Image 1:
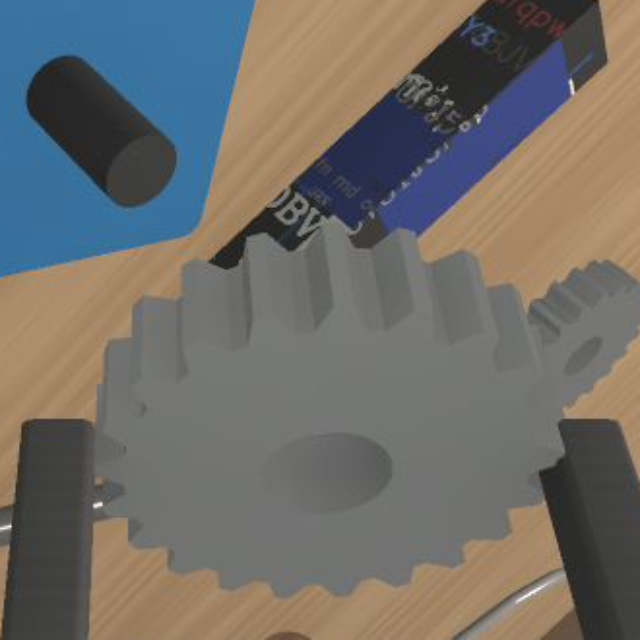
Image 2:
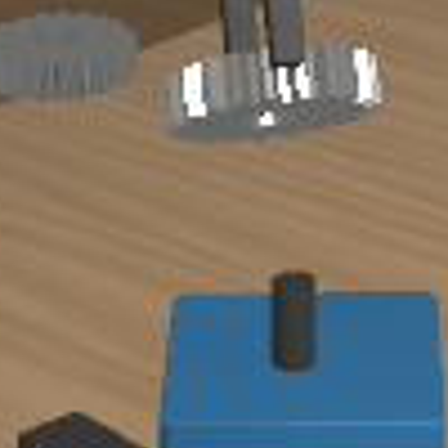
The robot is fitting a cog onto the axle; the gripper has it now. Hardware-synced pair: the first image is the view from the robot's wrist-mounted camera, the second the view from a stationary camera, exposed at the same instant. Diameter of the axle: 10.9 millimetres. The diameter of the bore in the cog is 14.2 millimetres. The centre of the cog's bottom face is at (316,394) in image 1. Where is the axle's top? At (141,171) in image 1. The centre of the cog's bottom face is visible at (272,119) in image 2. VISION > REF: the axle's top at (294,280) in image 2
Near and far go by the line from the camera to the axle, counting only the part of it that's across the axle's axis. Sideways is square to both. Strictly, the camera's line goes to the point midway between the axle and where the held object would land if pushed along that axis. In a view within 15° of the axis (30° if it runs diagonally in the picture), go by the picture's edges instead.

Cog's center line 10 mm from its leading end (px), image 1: (324,463)
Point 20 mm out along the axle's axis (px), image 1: (229,258)
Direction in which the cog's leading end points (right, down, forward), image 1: [0.00, -0.76, 0.65]
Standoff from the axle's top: 40.3 mm
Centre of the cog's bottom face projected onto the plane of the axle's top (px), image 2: (274,278)
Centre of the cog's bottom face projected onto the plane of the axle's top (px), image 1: (130,203)
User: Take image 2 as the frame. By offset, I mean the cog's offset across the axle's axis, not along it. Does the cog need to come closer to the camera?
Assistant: Yes.
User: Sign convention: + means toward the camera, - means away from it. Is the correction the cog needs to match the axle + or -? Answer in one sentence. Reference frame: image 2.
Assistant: The correction is +.
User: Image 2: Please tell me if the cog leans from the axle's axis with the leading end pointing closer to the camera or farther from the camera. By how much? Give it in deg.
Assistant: Closer, 32°
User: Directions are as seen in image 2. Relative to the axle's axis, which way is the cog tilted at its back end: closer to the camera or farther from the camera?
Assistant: Farther
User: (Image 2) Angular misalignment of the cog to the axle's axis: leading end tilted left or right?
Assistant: Right
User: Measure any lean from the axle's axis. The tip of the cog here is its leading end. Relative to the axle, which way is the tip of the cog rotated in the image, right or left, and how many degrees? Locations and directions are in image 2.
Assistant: Right, 6 degrees
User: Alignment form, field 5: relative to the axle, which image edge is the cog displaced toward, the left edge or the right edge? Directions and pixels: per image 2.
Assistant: Left edge
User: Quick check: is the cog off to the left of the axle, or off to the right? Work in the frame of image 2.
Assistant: It's off to the left.
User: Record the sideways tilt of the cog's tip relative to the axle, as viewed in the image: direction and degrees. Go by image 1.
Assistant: Right, 27°
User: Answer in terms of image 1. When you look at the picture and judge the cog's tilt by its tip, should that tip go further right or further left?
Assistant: The tip should go further left.
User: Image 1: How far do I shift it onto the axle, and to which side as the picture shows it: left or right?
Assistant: 4.0 mm to the right
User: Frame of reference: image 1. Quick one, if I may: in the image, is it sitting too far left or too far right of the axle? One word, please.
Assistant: left
